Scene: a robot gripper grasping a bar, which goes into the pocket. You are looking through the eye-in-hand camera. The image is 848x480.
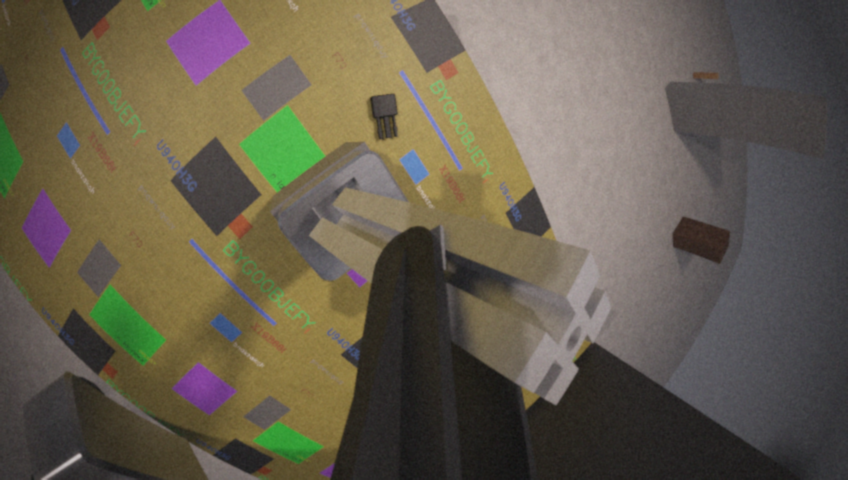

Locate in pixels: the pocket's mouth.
[347, 212]
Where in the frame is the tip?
[348, 228]
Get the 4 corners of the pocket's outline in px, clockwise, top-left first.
[312, 208], [354, 176], [381, 216], [341, 247]
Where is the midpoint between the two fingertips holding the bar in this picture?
[443, 268]
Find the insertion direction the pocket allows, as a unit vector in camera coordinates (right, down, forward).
[-0.41, -0.28, 0.87]
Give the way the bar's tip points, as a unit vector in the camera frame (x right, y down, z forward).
[-0.58, -0.23, 0.78]
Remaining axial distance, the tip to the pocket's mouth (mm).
27.0 mm
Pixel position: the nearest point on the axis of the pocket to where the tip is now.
[357, 223]
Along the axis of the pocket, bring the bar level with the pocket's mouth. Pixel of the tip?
[339, 217]
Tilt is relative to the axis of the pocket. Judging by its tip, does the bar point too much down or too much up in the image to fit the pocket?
down
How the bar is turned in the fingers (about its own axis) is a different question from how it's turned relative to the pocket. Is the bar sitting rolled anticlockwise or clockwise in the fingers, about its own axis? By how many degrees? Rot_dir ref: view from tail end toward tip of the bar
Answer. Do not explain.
0°
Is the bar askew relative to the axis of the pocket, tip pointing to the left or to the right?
left
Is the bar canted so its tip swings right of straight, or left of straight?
Left
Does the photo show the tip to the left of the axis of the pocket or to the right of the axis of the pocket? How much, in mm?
left, 5.2 mm
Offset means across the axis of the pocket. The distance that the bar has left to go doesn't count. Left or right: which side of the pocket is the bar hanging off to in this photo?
left
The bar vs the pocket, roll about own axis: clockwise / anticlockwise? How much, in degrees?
anticlockwise, 13°
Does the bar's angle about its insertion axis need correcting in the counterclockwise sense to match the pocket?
No.
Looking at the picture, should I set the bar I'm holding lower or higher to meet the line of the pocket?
higher
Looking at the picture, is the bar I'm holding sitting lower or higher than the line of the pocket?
lower
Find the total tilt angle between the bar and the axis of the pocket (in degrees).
11°
